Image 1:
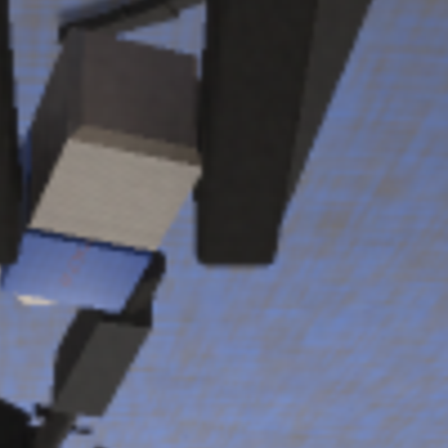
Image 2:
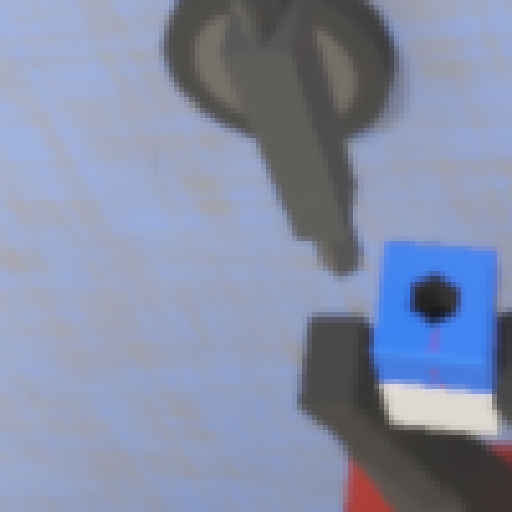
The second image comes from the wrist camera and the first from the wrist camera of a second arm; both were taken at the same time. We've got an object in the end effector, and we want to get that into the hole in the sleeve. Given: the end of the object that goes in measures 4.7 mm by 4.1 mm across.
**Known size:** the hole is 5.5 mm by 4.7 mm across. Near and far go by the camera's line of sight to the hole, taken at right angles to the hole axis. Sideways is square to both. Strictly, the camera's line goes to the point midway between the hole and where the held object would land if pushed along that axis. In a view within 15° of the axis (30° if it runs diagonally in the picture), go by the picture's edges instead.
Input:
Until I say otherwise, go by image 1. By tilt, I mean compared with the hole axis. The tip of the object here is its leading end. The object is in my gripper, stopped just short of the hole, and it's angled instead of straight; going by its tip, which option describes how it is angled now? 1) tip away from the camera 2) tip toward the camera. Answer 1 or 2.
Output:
2
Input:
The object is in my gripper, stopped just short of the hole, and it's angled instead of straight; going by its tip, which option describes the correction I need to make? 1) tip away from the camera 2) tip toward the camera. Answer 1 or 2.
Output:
1
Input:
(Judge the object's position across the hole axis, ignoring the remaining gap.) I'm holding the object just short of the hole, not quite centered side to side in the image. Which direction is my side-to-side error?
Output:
Rightward.
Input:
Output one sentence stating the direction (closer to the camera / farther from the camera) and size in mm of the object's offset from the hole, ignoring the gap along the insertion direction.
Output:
The object is 6 mm farther from the camera.
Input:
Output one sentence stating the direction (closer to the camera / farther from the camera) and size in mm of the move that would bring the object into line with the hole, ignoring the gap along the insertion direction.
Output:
Move it 6 mm closer to the camera.
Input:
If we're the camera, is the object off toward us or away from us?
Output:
away from us
